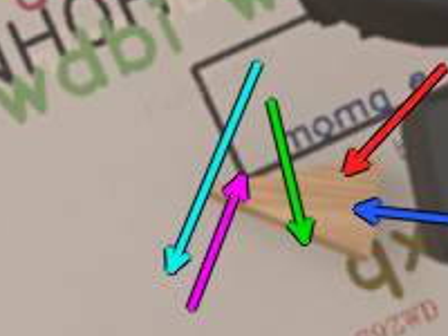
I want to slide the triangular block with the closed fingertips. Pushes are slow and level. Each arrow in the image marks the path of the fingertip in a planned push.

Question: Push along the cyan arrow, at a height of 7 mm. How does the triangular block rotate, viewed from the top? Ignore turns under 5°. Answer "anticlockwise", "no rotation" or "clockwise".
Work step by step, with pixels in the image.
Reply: The push goes from (257, 64) to (171, 269).
In the image, it goes mostly down.
The center of mass is at (316, 204).
The push's line passes left of the center of mass.
Pushing down, left of the center of mass, turns it counterclockwise.
Answer: anticlockwise
